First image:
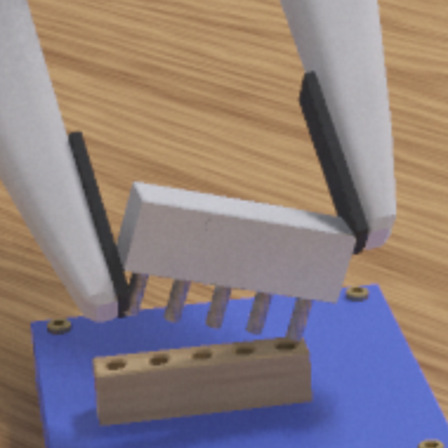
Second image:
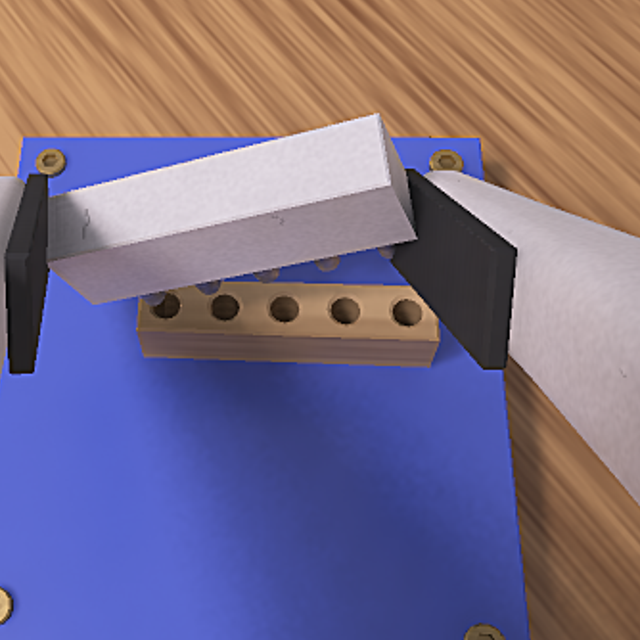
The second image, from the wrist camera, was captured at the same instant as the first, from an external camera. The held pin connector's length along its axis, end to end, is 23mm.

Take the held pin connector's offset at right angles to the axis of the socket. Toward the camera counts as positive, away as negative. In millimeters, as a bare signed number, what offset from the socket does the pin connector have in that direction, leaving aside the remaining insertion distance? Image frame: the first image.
1.8
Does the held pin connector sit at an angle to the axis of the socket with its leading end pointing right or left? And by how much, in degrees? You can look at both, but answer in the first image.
18° left
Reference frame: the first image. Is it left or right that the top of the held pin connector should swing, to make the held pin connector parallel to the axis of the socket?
left
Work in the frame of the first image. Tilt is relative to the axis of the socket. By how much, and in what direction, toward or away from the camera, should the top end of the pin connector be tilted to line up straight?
3° toward the camera
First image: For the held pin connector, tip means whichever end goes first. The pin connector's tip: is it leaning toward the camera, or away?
toward
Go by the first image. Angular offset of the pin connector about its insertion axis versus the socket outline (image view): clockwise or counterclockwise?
counterclockwise
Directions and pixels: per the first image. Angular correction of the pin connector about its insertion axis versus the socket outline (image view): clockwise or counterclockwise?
clockwise
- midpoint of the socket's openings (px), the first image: (201, 354)
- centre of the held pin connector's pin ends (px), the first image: (212, 325)
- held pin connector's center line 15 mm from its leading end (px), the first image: (234, 250)
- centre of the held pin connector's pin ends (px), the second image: (267, 272)
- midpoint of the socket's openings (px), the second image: (284, 307)
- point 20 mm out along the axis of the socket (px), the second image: (287, 241)
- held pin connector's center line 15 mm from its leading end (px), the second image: (228, 222)
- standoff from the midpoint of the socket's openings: 0.0067 m
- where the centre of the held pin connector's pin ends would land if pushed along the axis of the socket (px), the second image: (267, 293)
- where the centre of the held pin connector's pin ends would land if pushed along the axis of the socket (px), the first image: (214, 357)
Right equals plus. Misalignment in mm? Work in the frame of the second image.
-2.3 mm
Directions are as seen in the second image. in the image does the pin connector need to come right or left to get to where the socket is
right
